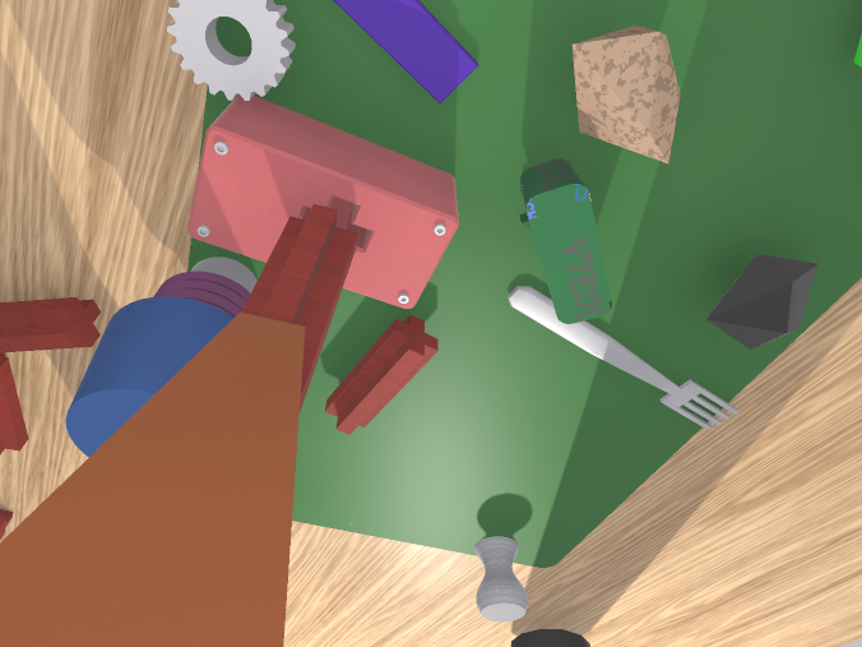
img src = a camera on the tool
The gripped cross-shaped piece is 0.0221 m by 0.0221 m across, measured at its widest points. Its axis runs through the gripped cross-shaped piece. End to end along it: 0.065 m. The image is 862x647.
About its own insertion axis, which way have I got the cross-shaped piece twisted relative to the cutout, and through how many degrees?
Counterclockwise, through 11.6 degrees.
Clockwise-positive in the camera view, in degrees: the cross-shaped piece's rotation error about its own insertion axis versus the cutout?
-11.6°
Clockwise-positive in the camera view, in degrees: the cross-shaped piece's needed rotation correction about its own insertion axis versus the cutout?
11.6°
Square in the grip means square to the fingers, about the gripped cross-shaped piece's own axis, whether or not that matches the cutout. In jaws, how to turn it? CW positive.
+3.2°
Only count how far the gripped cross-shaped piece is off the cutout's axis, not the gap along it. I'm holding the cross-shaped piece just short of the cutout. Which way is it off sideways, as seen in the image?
Left.
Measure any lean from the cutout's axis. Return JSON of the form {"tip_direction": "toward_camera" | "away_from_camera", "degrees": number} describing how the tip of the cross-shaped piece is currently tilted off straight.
{"tip_direction": "toward_camera", "degrees": 9.9}
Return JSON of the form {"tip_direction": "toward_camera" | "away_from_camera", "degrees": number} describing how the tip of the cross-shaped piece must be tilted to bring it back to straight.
{"tip_direction": "away_from_camera", "degrees": 9.9}
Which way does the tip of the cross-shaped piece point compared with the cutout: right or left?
Right
